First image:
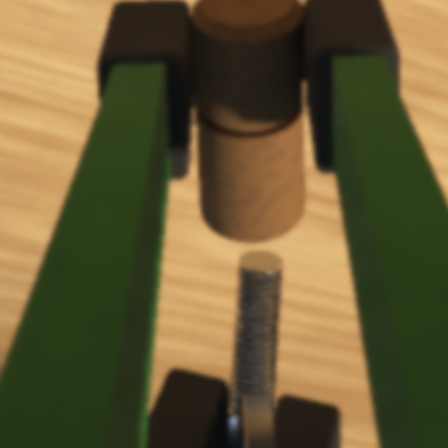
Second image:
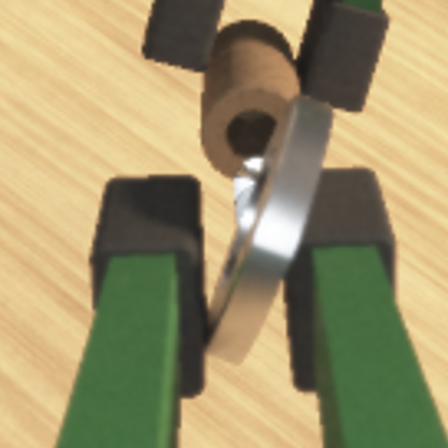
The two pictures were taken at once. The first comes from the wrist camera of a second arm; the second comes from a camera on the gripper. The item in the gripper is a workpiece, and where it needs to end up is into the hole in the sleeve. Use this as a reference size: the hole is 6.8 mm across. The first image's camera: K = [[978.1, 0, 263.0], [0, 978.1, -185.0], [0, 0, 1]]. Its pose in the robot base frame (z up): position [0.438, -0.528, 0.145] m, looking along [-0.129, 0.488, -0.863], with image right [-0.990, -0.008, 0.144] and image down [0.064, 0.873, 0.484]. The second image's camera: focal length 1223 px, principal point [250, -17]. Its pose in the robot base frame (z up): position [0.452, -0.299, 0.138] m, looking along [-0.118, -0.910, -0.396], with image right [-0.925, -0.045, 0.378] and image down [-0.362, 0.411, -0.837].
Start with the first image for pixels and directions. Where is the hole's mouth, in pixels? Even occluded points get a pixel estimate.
[252, 207]
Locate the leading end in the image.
[261, 260]
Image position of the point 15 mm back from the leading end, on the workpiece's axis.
[254, 372]
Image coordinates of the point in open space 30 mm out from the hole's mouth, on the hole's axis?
[257, 389]
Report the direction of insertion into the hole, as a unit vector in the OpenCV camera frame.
[-0.02, -0.94, -0.33]
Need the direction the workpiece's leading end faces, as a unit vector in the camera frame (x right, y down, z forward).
[0.06, -1.00, -0.05]
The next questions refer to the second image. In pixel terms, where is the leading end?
[259, 184]
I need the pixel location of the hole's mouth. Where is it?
[253, 135]
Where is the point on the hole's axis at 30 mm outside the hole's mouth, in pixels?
[261, 251]
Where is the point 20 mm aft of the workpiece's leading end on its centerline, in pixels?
[263, 211]
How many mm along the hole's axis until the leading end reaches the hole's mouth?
10.0 mm
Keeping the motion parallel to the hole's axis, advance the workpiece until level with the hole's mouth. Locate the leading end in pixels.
[256, 150]
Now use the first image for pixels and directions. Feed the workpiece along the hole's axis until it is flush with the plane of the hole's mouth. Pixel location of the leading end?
[259, 196]
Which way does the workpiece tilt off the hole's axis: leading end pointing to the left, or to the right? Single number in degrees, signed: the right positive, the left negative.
5
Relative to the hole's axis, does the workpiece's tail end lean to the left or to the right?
Left
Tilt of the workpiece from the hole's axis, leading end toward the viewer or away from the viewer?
Away
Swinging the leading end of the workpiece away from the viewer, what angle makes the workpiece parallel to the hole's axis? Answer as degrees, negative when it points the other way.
-16
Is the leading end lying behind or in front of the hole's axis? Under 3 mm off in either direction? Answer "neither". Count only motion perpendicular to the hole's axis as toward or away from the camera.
neither
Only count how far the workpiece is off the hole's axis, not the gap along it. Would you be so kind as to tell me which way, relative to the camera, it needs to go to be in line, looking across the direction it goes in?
Toward the camera
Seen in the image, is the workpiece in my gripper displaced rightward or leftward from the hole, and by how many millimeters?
Rightward, 0.9 mm
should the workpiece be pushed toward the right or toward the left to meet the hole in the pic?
toward the left
